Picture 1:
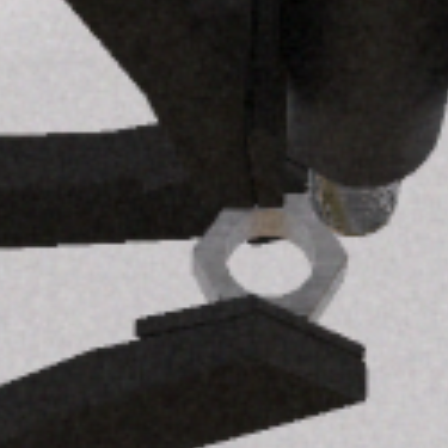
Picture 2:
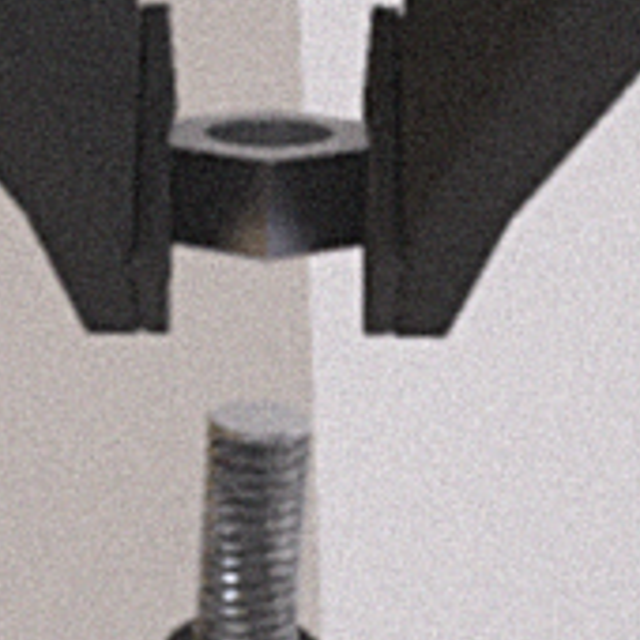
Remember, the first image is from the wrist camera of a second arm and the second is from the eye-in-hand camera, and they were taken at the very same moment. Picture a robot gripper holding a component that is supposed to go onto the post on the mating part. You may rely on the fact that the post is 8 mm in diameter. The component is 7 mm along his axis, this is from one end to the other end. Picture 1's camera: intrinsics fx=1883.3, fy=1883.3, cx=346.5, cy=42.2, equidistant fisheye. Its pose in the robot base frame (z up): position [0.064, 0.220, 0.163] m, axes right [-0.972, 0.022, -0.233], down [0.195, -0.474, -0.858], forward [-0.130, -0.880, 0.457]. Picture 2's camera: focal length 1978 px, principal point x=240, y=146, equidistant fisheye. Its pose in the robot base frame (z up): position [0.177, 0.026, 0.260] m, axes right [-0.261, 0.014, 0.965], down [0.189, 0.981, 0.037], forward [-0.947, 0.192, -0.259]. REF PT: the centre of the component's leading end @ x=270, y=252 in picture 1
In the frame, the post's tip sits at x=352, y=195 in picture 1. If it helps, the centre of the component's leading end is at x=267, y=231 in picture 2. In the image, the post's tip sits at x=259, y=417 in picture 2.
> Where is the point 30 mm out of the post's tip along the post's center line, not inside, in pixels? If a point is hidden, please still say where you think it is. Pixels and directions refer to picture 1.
x=340, y=294
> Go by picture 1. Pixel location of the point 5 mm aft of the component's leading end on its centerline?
x=269, y=271
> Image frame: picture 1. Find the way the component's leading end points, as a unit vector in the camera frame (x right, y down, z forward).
[0.07, -0.45, -0.89]
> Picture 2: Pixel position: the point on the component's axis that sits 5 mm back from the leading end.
x=268, y=159
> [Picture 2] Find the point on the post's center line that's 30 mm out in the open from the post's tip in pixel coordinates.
x=285, y=4
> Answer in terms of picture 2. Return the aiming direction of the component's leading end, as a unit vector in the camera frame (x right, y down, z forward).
[-0.01, 0.97, 0.24]
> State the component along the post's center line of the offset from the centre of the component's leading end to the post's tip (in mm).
15.7 mm
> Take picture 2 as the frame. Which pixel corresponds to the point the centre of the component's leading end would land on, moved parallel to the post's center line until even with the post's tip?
x=253, y=451
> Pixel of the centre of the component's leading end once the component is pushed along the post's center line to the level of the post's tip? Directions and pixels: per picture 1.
x=270, y=197
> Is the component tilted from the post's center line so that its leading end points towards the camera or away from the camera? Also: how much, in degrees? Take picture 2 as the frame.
away, 2 deg
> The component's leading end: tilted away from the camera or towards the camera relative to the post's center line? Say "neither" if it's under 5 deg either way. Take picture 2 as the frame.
neither
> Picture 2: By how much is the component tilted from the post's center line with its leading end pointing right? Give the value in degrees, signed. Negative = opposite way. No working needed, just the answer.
+3
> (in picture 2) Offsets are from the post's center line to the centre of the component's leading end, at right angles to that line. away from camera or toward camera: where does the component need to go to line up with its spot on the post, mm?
away from camera, 7.0 mm
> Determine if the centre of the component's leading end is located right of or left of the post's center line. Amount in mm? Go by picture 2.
left, 0.3 mm
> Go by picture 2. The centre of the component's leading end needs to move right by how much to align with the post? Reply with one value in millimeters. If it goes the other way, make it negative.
+0.3
